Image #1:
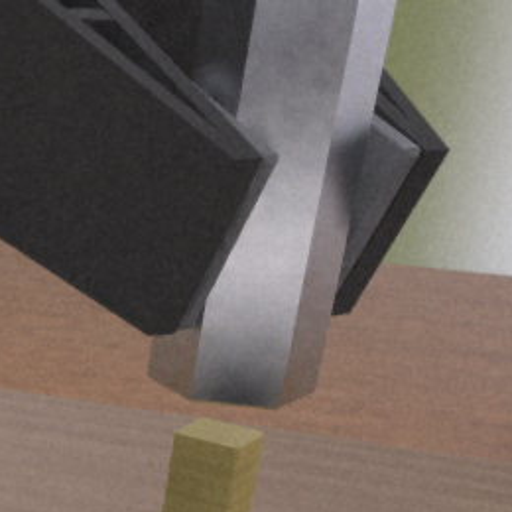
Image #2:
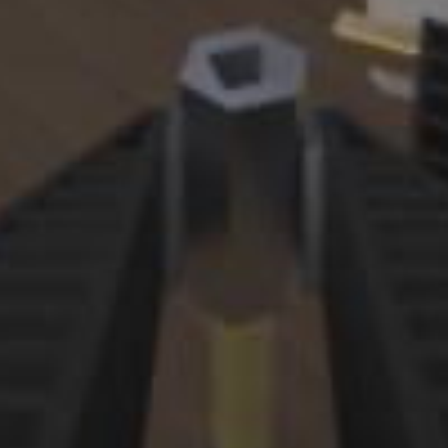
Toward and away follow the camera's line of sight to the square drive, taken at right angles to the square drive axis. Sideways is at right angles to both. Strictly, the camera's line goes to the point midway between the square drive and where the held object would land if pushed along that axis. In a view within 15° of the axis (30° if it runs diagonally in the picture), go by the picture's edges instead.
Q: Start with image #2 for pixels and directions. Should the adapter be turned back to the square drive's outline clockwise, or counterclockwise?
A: counterclockwise
